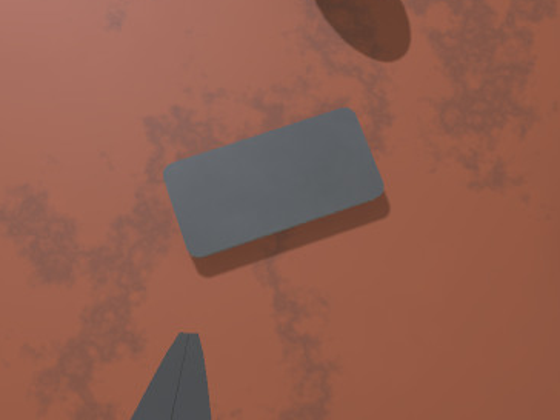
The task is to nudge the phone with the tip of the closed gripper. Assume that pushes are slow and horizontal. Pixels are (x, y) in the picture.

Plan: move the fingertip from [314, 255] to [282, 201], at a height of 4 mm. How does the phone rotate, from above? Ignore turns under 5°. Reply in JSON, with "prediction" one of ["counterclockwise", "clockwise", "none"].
{"prediction": "none"}
